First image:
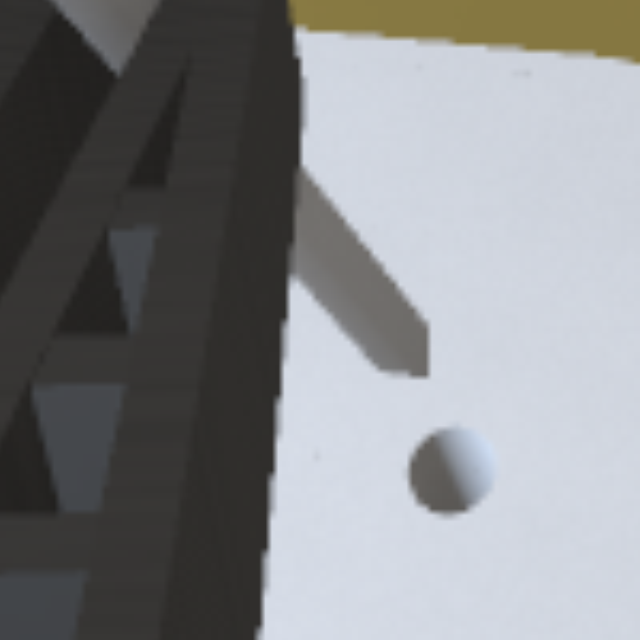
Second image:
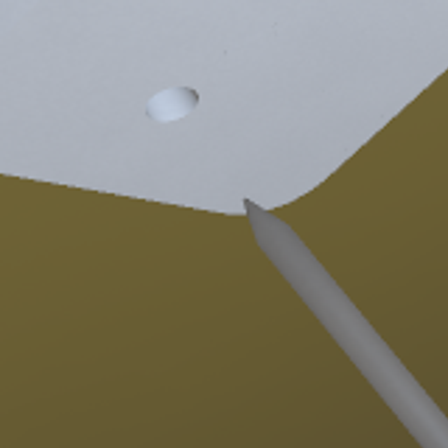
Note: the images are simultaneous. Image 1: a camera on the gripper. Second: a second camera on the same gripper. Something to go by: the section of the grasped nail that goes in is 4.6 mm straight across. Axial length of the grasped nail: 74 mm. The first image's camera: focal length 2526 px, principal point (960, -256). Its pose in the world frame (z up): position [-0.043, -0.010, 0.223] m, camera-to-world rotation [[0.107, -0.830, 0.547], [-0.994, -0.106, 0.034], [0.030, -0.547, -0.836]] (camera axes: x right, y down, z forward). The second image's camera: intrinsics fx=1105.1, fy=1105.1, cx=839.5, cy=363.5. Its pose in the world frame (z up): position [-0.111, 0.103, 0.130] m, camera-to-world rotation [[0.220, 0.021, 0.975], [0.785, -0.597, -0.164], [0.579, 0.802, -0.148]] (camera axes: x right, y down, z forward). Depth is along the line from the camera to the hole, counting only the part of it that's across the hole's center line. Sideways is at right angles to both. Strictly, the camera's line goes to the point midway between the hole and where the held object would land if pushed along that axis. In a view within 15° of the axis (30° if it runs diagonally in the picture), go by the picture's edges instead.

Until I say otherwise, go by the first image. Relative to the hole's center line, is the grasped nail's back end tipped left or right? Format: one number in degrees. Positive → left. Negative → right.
7
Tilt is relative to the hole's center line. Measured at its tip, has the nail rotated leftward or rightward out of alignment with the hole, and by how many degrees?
Rightward, 7°
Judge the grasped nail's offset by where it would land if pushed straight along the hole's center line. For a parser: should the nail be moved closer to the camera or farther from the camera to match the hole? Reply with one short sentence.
It should be moved closer to the camera.
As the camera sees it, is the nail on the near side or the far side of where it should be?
the far side
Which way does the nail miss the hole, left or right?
right
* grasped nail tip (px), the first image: (424, 373)
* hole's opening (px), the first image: (452, 470)
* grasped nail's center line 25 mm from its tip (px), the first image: (317, 244)
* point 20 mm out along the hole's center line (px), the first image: (413, 383)
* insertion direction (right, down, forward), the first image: [-0.03, 0.55, 0.84]
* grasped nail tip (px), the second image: (244, 199)
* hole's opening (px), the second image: (172, 104)
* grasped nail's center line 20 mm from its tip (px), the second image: (331, 306)
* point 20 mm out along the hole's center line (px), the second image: (246, 221)
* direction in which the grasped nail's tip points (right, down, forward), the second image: [-0.67, -0.72, 0.19]
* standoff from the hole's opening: 0.016 m
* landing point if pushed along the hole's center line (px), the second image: (185, 107)
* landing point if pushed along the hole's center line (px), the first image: (455, 444)
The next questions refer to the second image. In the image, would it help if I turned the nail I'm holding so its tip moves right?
Yes
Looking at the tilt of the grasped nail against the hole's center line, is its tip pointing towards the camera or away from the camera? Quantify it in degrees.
5° away
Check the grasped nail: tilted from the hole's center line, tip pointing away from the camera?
yes
